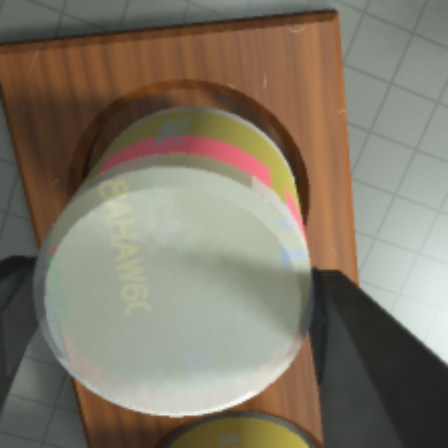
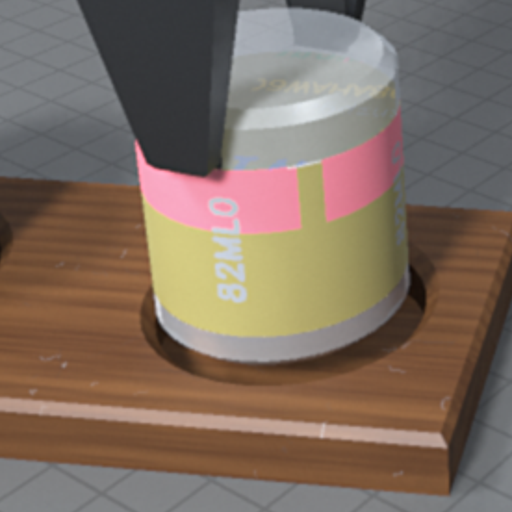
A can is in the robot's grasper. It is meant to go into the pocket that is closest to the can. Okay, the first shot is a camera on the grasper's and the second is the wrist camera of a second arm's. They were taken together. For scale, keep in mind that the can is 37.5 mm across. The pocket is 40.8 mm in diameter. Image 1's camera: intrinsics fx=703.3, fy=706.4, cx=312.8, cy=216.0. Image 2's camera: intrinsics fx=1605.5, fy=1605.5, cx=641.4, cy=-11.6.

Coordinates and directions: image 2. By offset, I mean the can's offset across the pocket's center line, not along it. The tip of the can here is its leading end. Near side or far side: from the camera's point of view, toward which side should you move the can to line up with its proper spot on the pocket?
Far side
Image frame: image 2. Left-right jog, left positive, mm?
-1.1 mm
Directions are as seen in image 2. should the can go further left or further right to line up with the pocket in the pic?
further right
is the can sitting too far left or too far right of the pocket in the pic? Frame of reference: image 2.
too far left
